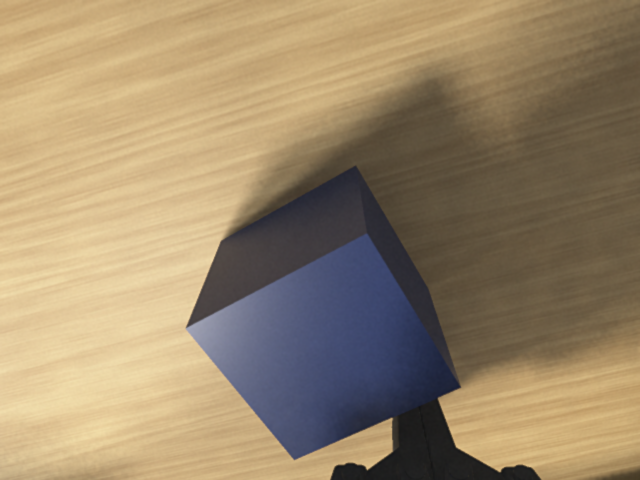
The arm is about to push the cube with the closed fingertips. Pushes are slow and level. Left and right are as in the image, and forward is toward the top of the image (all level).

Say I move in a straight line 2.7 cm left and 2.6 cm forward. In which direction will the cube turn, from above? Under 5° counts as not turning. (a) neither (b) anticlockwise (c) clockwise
c
